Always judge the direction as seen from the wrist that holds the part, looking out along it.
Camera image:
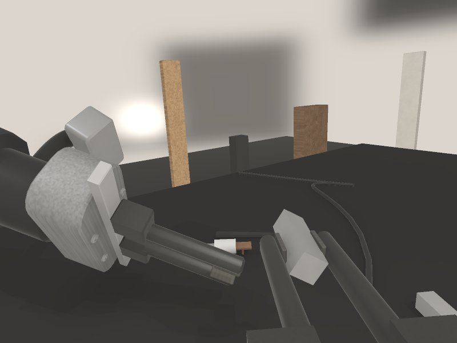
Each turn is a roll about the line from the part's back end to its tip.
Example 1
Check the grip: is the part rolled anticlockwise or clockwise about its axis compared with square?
clockwise
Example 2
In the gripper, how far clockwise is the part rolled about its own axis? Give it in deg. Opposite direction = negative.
30.9
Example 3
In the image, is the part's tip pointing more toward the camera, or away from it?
away
